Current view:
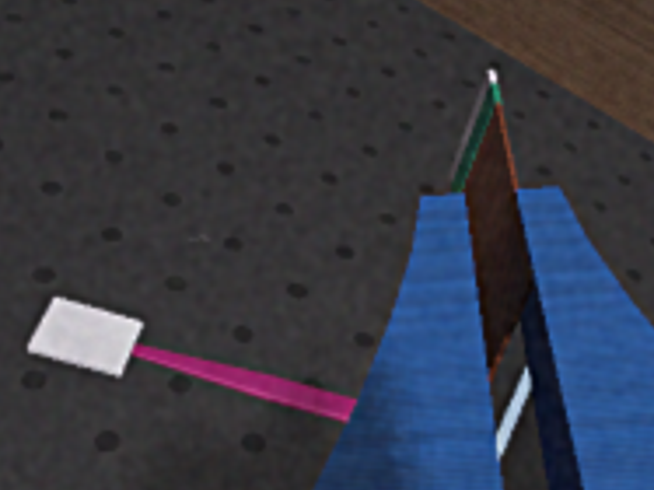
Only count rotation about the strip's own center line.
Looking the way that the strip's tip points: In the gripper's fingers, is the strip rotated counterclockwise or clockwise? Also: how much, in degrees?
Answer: 22° clockwise
